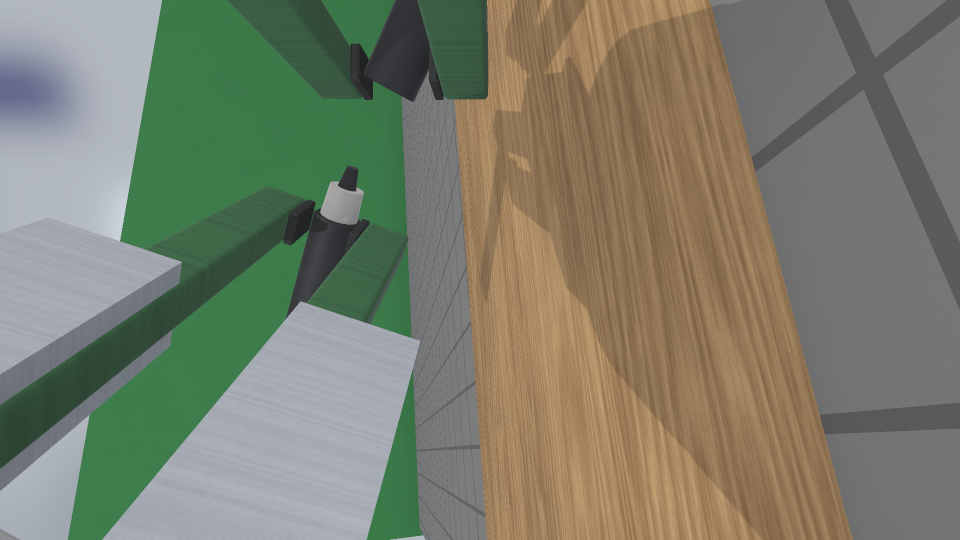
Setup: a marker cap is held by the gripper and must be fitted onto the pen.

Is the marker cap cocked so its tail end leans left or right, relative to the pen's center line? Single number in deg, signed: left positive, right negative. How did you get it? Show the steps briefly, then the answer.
Leading end at (388,88)
20 mm back along its center line: (420,17)
If it were straight, that would be at (411,11)
The difference has a component of 11.2 px right
At about 4.02 px/mm, that's 11.2 / 4.02 = 2.8 mm
Its tail end leans asin(2.8 / 20) = 8° that way, so its leading end points left
=> -8
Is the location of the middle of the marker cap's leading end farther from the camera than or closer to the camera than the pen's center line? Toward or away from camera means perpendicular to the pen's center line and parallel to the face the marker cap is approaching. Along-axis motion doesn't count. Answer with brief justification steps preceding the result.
Leading end at (388,88), pen at (352,167)
Gap along the axis ≈ 24.6 mm
Pushed straight on, it lands at (363,174)
Its miss has a component of 3.2 px closer to the camera
Scale that way ≈ 0.72 px/mm
Offset = 3.2 / 0.72 = 4.4 mm
=> closer
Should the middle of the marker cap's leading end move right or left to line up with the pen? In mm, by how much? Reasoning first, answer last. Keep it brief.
Leading end at (388,88), pen at (352,167)
Gap along the axis ≈ 24.6 mm
Pushed straight on, it lands at (363,174)
Its miss has a component of 12.3 px right
Scale that way ≈ 3.6 px/mm
Offset = 12.3 / 3.6 = 3.4 mm
=> 3.4 mm left
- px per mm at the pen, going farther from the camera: 0.7
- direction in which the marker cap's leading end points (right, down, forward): [-0.47, 0.85, 0.24]
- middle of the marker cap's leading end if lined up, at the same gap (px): (376,83)
